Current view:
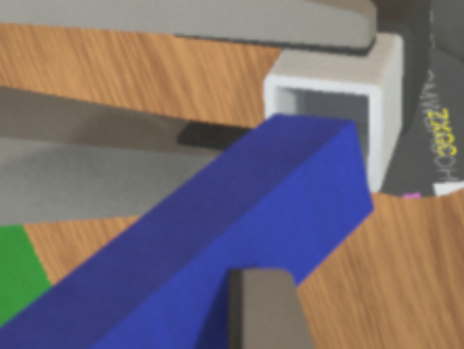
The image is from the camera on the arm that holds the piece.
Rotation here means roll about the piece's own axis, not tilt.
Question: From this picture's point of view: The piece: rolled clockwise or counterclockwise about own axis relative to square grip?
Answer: Counterclockwise
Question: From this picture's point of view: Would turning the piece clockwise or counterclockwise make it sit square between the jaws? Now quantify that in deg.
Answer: 15 degrees clockwise
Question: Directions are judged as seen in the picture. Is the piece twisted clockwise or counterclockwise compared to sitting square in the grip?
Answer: Counterclockwise
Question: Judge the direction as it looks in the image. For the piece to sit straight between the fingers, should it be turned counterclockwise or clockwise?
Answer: Clockwise
